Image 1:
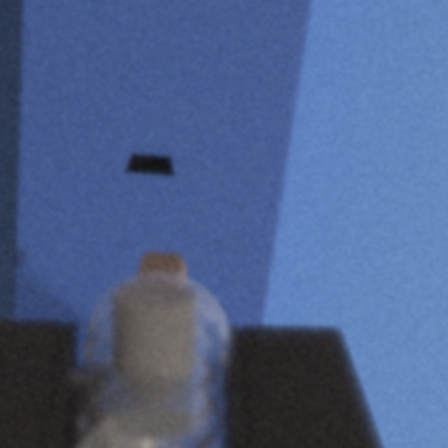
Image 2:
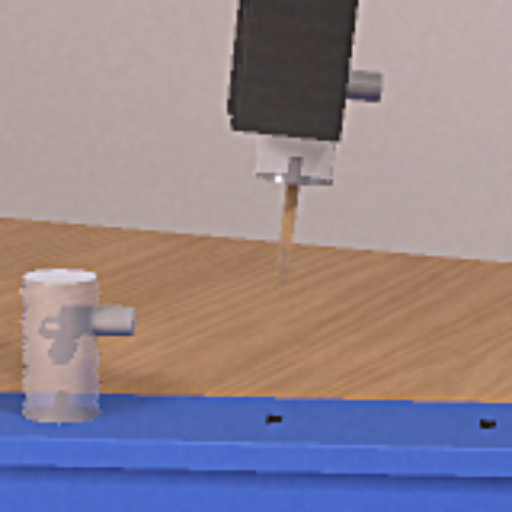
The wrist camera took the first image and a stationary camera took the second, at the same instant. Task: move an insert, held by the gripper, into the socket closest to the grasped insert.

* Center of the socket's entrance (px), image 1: (150, 164)
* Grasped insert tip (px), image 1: (162, 258)
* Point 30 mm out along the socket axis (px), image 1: (146, 318)
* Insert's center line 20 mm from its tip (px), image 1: (156, 362)
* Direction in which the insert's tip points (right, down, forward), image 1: [0.00, -0.46, 0.89]
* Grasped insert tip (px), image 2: (281, 283)
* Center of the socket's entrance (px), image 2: (274, 419)
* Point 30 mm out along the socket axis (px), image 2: (277, 217)
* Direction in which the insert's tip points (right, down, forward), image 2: [-0.11, 0.95, 0.28]
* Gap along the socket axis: 21 mm
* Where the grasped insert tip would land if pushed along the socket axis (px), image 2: (278, 421)
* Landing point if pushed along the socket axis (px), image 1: (162, 159)

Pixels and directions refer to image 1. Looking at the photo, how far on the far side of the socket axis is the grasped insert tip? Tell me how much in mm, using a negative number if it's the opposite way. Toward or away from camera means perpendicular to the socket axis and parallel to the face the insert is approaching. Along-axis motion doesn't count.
-1

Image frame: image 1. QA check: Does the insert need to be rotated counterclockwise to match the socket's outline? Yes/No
No

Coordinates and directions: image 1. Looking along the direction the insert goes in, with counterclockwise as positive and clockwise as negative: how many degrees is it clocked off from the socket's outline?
4.2°

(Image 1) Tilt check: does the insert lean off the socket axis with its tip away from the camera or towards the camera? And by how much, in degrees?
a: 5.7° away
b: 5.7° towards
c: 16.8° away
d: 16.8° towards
a

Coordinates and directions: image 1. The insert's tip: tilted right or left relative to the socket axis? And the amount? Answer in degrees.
1.3° right
